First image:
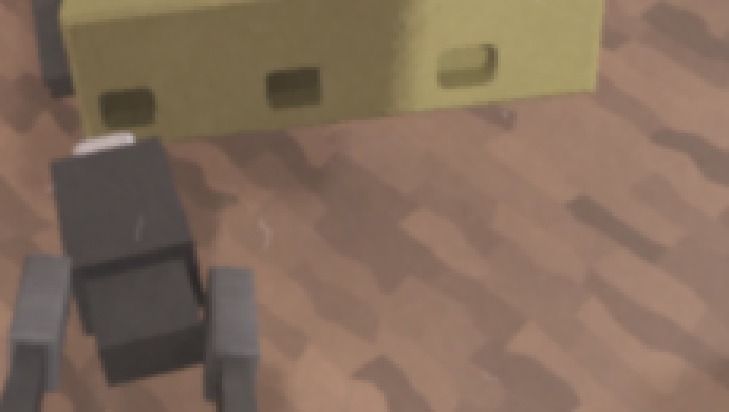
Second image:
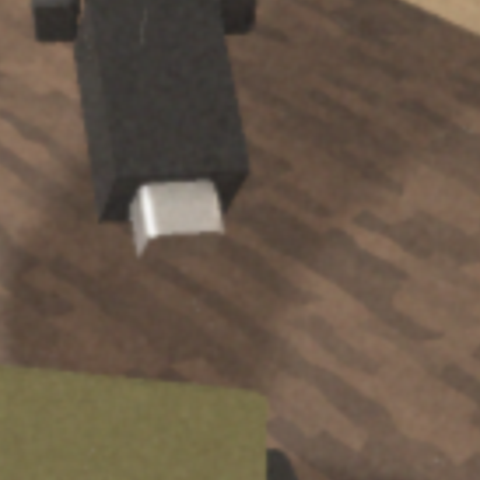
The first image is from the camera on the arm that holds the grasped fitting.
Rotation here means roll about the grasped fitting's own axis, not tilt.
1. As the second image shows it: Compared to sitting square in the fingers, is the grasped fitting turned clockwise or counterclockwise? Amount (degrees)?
14° clockwise
